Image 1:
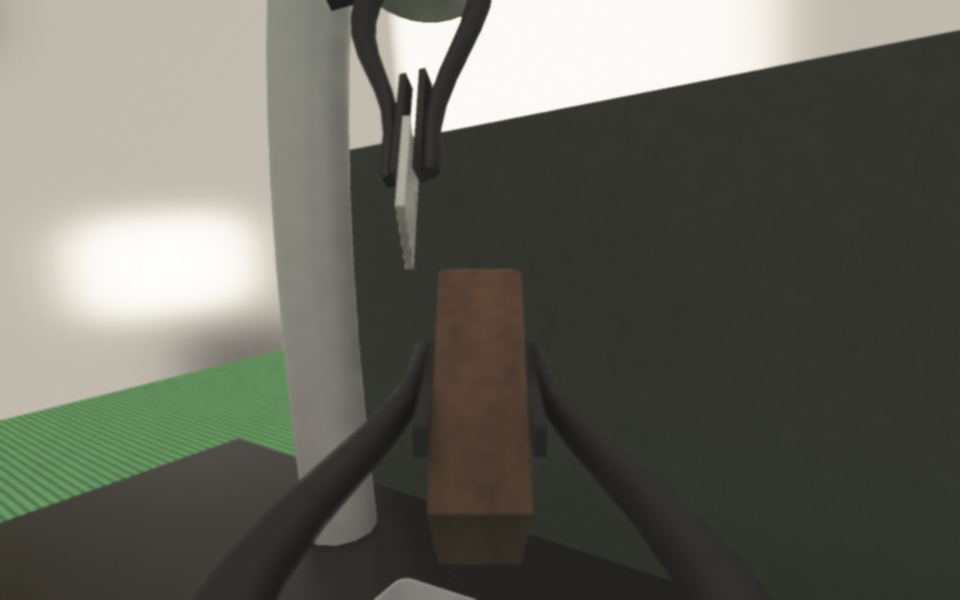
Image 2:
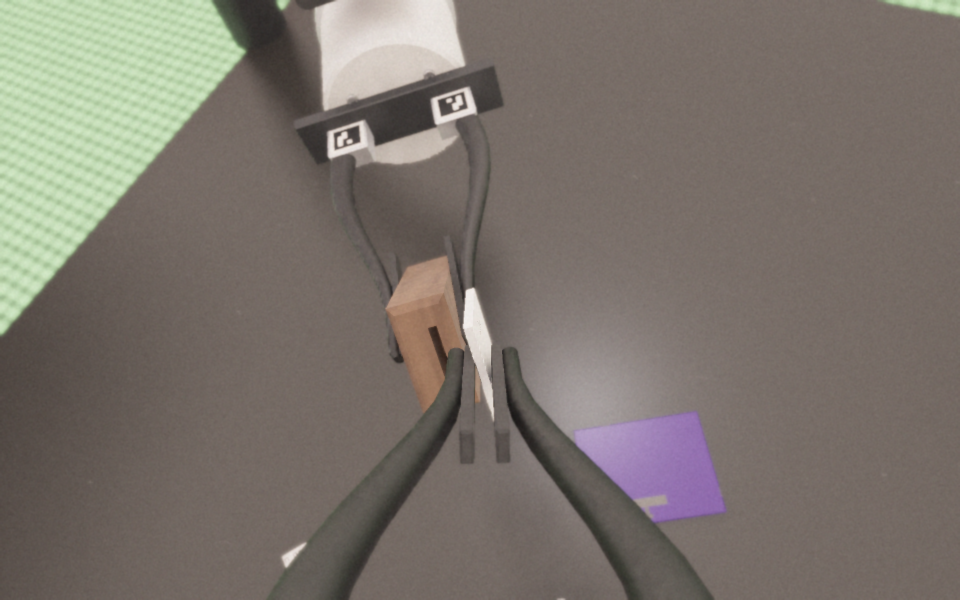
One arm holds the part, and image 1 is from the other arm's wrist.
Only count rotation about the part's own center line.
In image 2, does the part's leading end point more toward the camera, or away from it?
away
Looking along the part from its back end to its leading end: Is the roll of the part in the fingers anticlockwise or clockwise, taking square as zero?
anticlockwise
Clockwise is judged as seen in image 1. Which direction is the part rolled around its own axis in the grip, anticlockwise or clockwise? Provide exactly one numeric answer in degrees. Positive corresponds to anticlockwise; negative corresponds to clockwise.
-16
